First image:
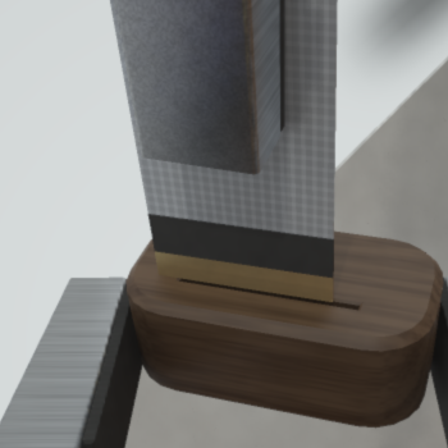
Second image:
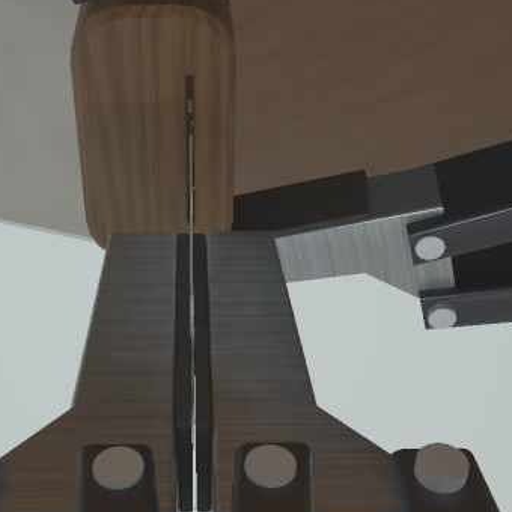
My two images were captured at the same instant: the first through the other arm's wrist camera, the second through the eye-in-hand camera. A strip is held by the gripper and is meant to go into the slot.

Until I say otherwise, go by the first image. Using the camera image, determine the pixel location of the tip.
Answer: (243, 287)

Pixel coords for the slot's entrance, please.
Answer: (267, 291)

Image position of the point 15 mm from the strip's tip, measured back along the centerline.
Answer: (235, 191)

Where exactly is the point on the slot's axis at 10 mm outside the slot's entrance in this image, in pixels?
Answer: (263, 230)

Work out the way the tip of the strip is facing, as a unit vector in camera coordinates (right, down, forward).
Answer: [0.04, 0.72, 0.69]

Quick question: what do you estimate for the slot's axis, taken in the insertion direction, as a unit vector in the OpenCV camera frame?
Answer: [0.04, 0.72, 0.69]

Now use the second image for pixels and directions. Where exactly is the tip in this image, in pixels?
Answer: (191, 173)

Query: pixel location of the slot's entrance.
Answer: (190, 153)

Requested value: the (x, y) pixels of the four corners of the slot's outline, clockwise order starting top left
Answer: (185, 76), (193, 76), (194, 222), (188, 222)

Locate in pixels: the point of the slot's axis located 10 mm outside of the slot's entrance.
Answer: (191, 190)

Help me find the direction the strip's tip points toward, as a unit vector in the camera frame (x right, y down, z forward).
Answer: [0.00, -0.63, 0.78]

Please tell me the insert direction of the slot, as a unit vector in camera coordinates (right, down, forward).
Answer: [0.00, -0.63, 0.78]

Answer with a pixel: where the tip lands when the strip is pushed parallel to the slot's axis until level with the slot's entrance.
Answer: (191, 172)

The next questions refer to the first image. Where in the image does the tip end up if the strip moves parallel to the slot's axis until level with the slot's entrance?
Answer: (243, 288)

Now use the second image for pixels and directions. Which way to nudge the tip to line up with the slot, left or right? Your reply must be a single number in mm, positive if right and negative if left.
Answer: 0

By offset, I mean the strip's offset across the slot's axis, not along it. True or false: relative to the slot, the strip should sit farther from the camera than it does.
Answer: False

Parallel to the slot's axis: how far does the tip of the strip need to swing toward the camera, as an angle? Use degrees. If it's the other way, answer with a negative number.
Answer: 0

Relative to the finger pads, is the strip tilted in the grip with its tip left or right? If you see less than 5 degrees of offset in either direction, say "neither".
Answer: neither

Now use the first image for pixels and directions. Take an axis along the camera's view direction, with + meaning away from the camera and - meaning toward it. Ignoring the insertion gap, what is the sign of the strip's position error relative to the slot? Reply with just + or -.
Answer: +

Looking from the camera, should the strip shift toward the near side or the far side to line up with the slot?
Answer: Near side
